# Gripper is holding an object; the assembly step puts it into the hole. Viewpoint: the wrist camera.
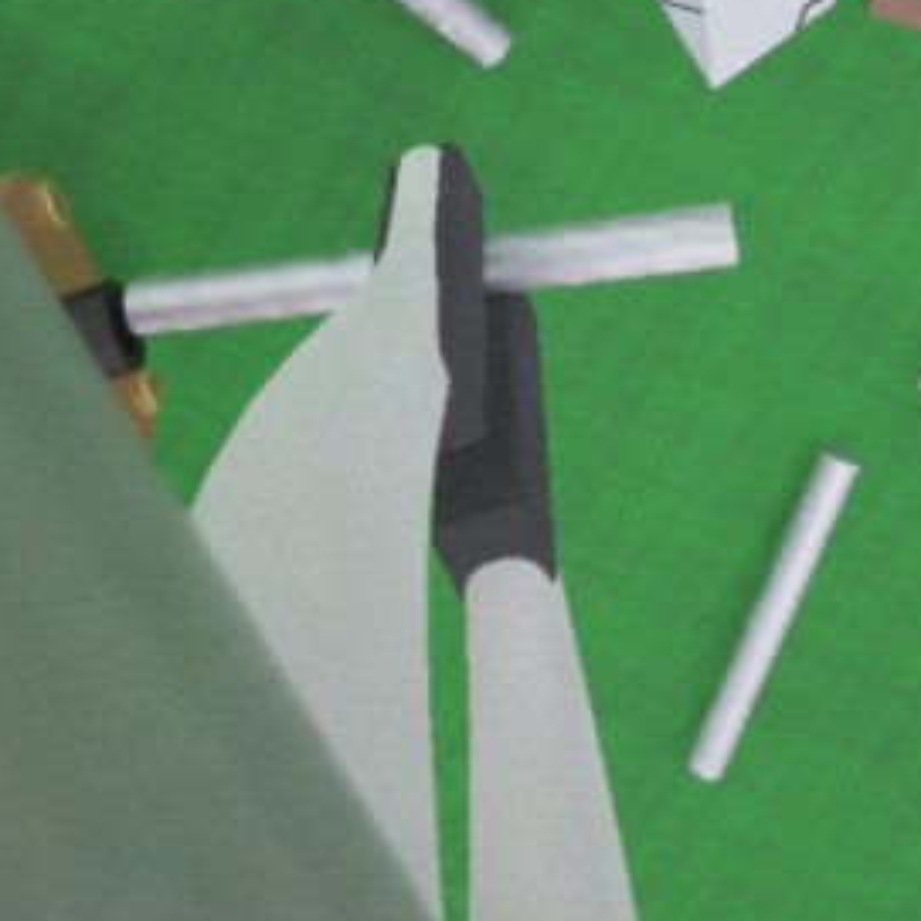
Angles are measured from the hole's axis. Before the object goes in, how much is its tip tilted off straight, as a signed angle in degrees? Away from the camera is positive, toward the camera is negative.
+10°

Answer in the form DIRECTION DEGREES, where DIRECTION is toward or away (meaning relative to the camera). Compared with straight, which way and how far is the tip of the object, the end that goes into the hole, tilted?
away 10

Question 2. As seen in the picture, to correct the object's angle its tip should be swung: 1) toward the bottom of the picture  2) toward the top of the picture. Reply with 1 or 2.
1

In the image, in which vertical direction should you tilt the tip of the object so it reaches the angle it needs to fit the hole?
Down
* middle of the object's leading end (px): [139, 306]
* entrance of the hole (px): [124, 324]
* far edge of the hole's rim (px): [134, 320]
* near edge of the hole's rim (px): [113, 328]
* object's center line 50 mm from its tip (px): [664, 241]
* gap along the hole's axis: 0.17 cm
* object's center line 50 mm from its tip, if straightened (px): [635, 128]
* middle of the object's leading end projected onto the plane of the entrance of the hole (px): [122, 312]
